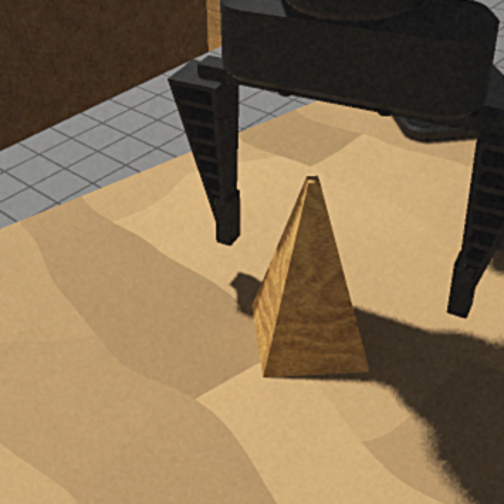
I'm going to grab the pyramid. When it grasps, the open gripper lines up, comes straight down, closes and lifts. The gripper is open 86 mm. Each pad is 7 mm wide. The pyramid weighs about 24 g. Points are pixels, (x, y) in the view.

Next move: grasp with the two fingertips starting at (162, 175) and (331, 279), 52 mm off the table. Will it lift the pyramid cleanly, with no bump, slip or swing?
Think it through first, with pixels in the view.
Way in: clear.
Between the pads: nothing. They close 4 mm to the side of it.
Answer: No.
